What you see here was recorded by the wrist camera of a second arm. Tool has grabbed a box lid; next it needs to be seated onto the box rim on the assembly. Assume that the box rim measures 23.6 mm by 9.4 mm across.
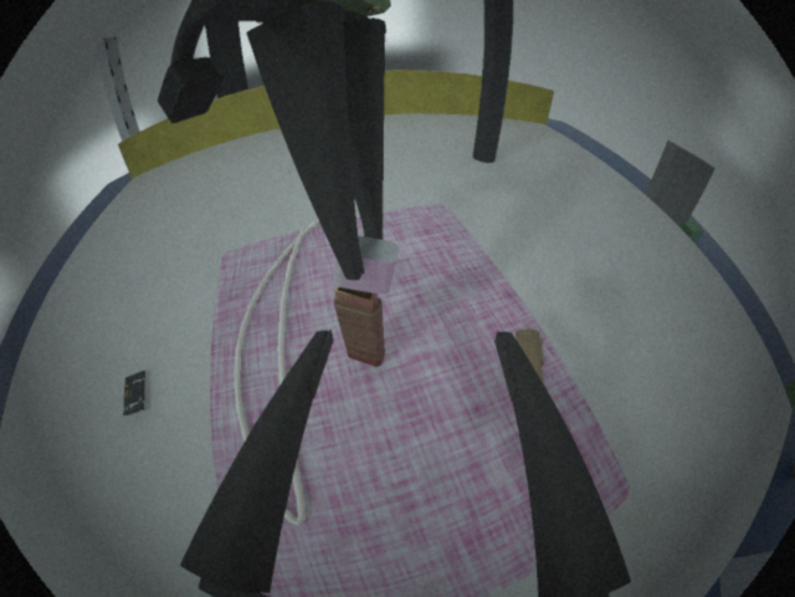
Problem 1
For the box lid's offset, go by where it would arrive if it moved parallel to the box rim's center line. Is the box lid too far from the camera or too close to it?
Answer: Too close to the camera, by 2.1 mm.

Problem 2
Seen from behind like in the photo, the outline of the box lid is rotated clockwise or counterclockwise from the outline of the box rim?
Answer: counterclockwise

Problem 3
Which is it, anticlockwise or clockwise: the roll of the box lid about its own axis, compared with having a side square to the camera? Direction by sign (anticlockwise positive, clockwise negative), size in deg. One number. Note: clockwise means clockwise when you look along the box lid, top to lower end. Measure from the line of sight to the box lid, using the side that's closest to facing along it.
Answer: -2

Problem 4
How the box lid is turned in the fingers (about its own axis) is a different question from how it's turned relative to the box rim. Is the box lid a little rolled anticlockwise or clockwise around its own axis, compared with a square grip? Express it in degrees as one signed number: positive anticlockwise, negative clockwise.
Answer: 15

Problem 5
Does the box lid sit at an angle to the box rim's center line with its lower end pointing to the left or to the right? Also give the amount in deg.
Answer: 11 degrees left
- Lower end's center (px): [362, 279]
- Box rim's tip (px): [355, 289]
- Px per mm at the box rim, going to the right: 1.7
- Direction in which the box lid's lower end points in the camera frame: [-0.20, 0.64, 0.75]
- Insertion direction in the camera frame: [-0.01, 0.64, 0.77]
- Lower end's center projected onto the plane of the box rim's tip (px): [363, 291]
